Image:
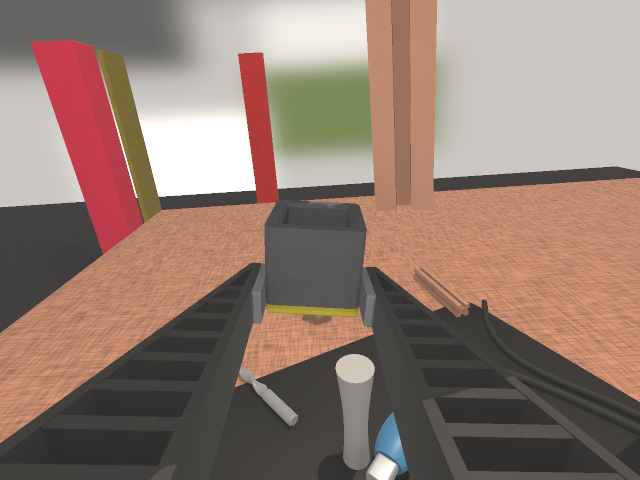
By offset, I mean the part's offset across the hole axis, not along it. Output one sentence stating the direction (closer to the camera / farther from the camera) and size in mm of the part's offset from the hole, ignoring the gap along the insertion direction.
The part is 13.2 mm farther from the camera.
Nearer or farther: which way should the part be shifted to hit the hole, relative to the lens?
Nearer
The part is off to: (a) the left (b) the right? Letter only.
b
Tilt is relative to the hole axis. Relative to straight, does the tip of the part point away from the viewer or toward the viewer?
away
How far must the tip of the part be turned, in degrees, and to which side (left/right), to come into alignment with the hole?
9 degrees, left
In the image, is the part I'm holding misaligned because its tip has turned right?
Yes
